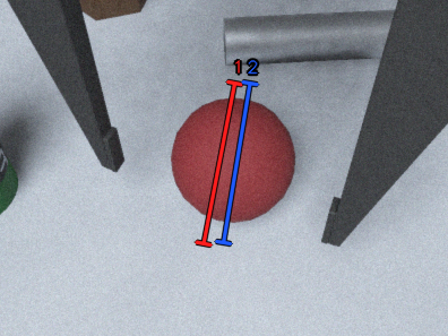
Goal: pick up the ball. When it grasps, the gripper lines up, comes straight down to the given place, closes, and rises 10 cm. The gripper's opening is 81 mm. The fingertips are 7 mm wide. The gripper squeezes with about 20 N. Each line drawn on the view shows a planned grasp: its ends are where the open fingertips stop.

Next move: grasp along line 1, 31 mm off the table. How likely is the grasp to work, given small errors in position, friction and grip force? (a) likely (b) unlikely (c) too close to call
a
